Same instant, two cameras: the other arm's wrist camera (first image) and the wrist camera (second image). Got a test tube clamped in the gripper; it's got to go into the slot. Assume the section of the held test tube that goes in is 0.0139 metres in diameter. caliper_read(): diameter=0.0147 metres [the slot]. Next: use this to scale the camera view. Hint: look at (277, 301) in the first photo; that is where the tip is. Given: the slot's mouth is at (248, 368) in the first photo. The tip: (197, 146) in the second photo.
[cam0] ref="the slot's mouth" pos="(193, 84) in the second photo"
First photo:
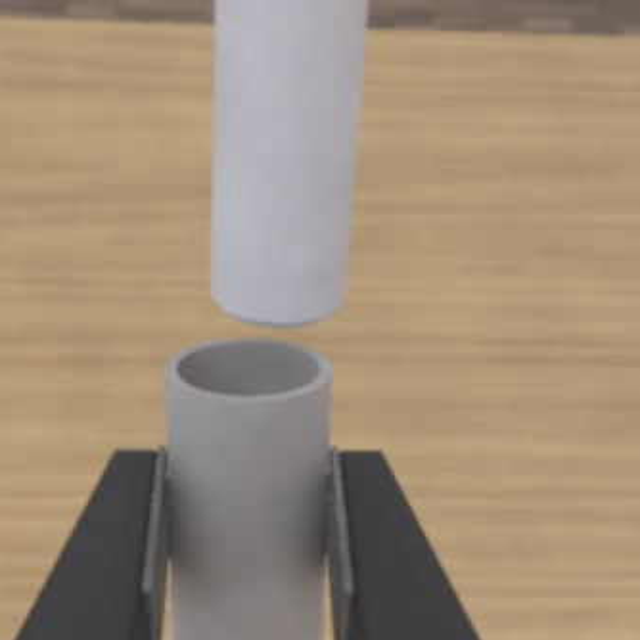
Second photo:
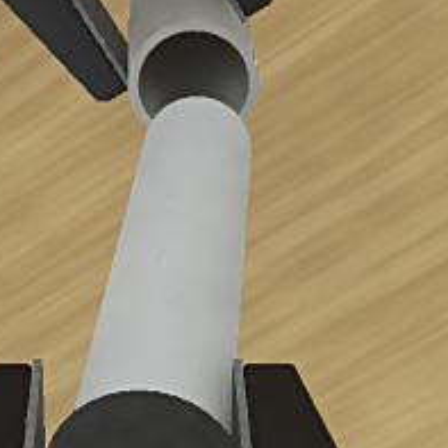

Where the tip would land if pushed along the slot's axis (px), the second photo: (196, 131)
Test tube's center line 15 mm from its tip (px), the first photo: (284, 161)
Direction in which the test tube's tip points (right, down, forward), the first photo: [-0.03, 0.83, 0.55]
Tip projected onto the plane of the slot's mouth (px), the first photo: (276, 347)
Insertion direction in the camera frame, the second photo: [-0.01, -0.53, 0.85]
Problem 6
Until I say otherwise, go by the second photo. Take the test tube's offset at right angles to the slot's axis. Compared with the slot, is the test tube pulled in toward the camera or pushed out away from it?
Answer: Pushed out
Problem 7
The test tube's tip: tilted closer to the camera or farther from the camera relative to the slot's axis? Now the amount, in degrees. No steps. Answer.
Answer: 5 degrees farther
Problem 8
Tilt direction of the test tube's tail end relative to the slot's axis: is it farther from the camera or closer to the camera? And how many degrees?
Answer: 5 degrees closer
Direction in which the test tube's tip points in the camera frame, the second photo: [0.08, -0.45, 0.89]
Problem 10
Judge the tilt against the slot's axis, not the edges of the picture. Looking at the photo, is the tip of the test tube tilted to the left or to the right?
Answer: To the right.
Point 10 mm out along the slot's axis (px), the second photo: (196, 113)
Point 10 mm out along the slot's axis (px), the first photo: (248, 273)
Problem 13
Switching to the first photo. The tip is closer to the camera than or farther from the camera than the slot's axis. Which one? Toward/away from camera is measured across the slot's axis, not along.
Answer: Farther
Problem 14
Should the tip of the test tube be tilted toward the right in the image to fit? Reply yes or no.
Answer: yes
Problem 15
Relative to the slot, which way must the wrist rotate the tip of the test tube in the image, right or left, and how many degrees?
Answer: Right, 2 degrees
